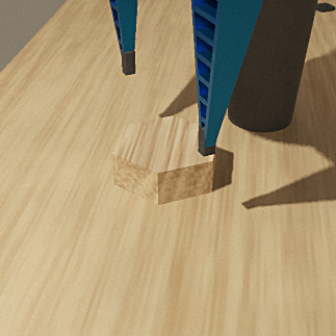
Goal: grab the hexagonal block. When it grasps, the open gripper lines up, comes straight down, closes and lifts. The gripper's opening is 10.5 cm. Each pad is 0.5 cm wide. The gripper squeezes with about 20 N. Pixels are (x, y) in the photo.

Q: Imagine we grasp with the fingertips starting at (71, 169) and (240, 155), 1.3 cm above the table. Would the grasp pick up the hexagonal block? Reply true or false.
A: true
